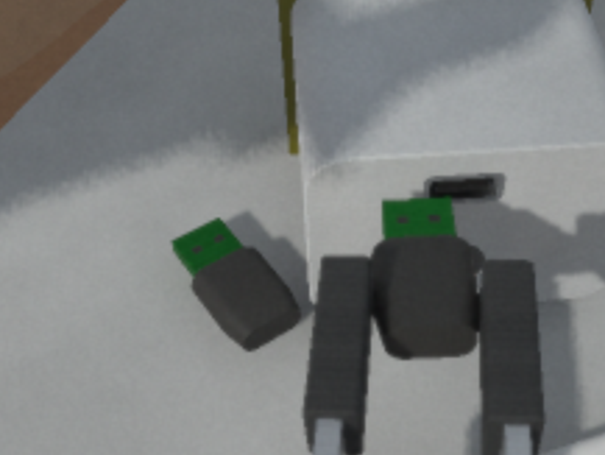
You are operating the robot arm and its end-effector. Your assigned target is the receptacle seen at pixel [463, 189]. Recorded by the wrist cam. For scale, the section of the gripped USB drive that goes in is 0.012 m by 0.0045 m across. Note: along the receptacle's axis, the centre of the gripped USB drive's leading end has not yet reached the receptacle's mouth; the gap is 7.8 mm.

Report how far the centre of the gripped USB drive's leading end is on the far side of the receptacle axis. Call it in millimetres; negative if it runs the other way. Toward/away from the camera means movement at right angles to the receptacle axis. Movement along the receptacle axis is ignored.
-6.3
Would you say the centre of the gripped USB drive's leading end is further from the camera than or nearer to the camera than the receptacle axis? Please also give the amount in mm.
nearer, 6.3 mm
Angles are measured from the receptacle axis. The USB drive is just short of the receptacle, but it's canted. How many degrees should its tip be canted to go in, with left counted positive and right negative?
+2°
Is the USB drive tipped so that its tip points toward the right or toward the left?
Its tip points toward the right.
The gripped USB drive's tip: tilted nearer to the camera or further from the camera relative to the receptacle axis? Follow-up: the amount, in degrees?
further, 10°
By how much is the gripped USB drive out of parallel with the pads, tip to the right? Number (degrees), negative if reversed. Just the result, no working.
-5
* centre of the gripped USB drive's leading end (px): (416, 207)
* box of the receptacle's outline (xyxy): [428, 176, 499, 200]
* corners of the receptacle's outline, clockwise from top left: (430, 181), (499, 176), (496, 196), (428, 200)
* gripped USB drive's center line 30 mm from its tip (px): (429, 334)
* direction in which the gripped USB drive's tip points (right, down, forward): [-0.06, -0.63, 0.77]
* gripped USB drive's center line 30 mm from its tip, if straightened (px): (441, 354)
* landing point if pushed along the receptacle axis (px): (410, 175)
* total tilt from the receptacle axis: 10°
